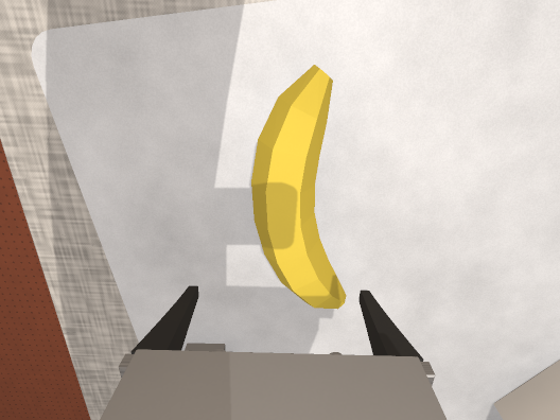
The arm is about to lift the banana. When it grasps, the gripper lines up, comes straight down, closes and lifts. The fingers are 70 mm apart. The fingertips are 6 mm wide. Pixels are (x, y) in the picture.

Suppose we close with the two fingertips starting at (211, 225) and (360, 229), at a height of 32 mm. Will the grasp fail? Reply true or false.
true
